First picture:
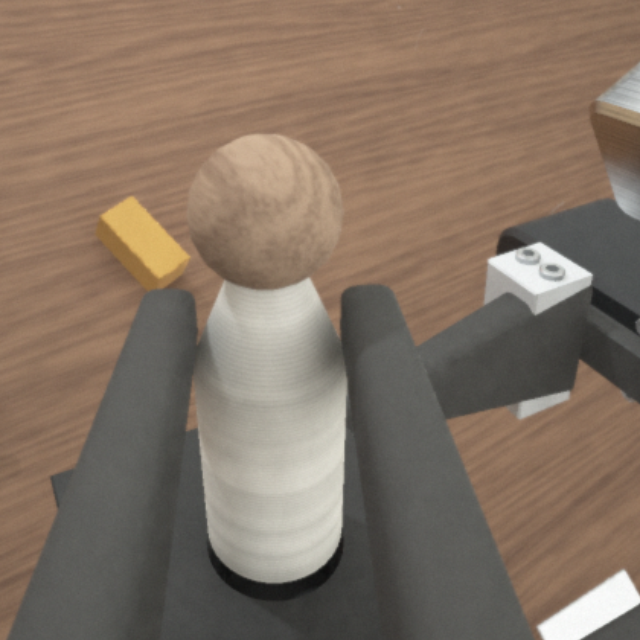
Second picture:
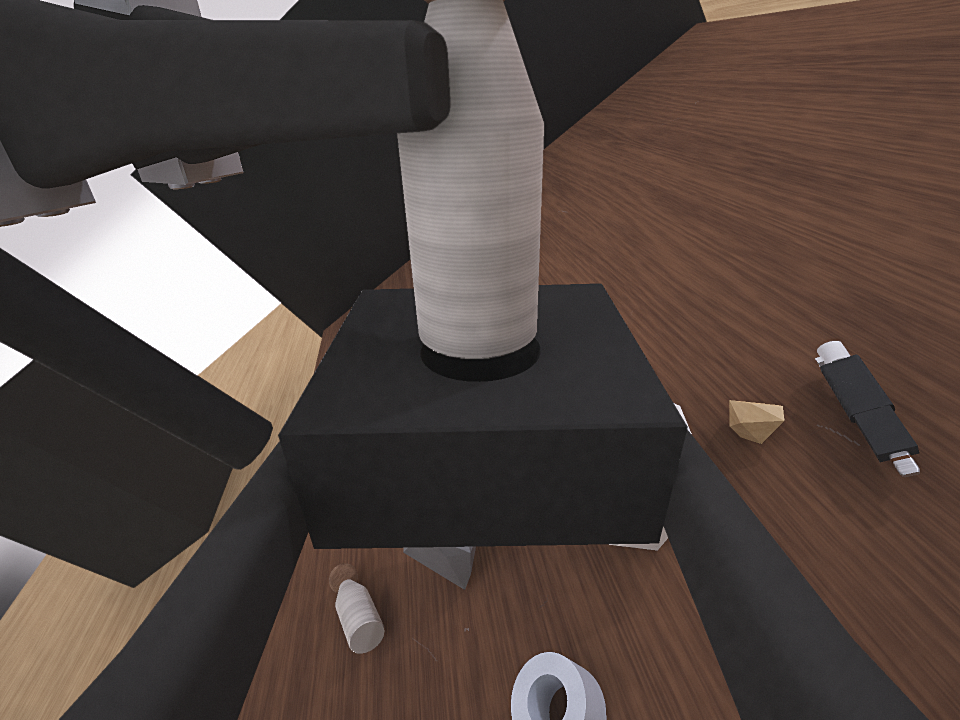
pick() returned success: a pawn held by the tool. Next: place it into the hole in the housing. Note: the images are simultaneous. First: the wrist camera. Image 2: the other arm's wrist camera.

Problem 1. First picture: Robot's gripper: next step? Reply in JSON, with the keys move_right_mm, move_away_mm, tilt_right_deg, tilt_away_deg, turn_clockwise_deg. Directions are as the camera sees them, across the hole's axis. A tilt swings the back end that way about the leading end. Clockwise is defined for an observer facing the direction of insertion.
{"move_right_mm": 0.0, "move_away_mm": 0.4, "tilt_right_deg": 0, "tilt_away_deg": 0, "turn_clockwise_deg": 0}
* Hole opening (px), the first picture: (275, 537)
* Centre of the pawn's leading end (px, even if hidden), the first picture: (274, 524)
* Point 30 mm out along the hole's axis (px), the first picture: (270, 392)
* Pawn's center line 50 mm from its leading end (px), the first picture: (266, 246)
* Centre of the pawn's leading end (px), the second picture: (477, 330)
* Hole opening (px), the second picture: (480, 348)
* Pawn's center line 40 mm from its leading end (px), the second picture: (468, 64)
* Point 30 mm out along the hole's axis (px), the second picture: (474, 172)
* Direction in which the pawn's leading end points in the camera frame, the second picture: [0.03, 0.86, 0.51]
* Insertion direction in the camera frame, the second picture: [0.03, 0.86, 0.51]
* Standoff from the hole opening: 3.6 mm
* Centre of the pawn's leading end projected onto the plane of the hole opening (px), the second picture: (478, 348)
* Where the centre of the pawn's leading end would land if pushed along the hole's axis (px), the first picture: (275, 539)

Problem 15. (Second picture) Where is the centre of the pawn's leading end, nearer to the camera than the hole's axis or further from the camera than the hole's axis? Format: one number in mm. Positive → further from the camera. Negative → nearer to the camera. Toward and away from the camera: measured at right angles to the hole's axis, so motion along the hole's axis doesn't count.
+0.2

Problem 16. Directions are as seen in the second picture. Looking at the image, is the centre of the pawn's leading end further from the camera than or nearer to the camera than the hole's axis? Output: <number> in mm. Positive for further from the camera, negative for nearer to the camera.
+0.2
